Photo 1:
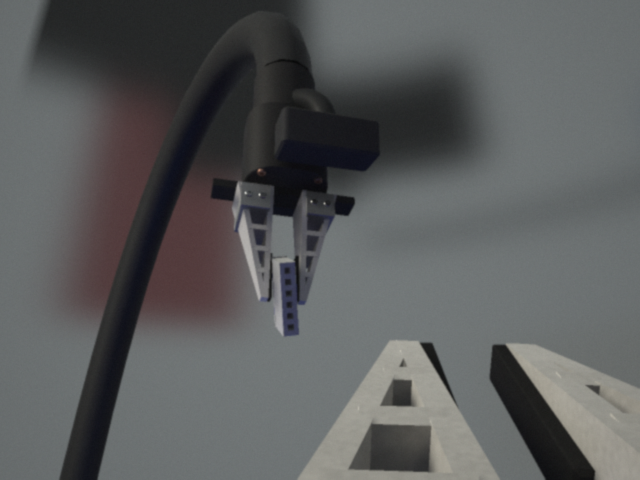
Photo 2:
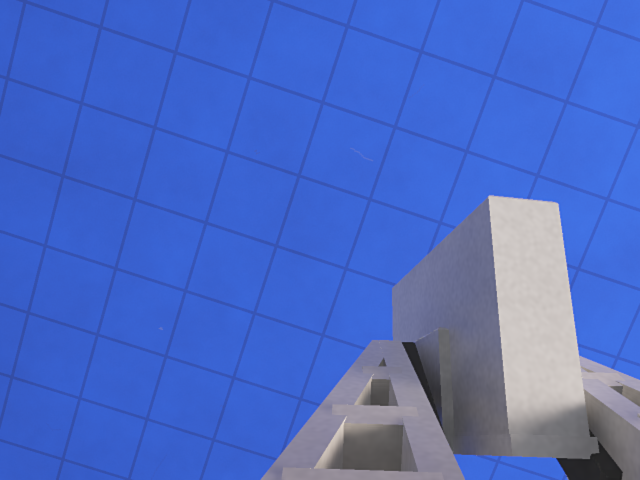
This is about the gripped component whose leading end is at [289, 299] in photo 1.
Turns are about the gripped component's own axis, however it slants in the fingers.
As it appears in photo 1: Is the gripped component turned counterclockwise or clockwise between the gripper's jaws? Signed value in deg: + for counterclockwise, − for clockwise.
10.4
